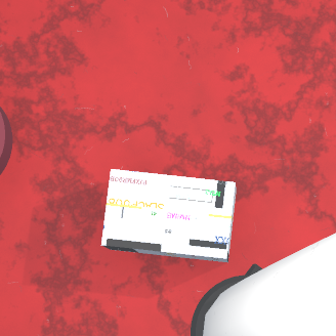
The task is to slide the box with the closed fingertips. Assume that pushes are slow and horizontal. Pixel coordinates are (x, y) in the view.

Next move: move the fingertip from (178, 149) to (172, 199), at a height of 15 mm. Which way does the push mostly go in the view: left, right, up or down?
down

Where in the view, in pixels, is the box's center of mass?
(170, 216)

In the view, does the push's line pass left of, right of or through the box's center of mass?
Through it

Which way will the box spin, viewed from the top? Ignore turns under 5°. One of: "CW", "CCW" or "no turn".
no turn
